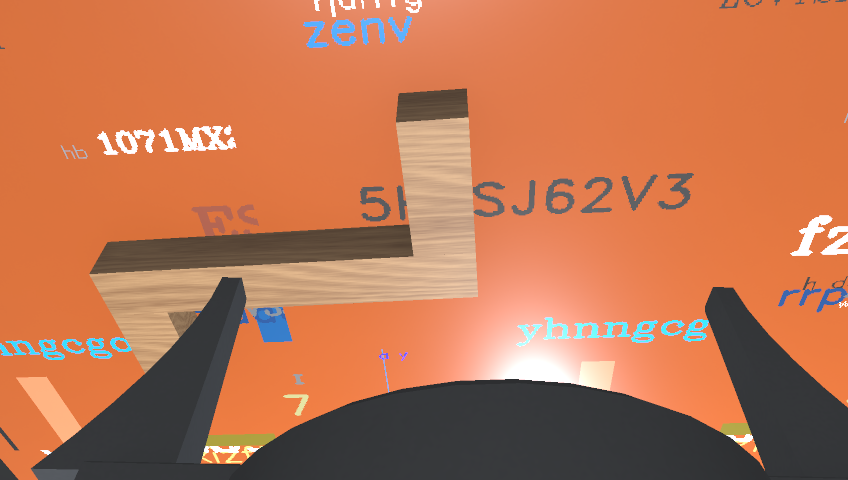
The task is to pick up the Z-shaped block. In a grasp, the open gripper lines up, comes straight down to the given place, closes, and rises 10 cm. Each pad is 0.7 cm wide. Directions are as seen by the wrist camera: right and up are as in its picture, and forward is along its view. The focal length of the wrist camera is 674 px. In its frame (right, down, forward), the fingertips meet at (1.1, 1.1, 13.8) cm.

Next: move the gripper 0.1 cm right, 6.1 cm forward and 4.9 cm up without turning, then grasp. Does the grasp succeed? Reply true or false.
true

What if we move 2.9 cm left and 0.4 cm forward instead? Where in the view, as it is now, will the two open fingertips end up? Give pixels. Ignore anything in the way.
(114, 286) and (563, 295)

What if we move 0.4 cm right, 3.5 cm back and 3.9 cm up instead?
(206, 47) and (832, 58)

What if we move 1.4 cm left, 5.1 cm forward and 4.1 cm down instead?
(240, 421) and (580, 429)

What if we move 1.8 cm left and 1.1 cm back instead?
(132, 291) and (637, 302)
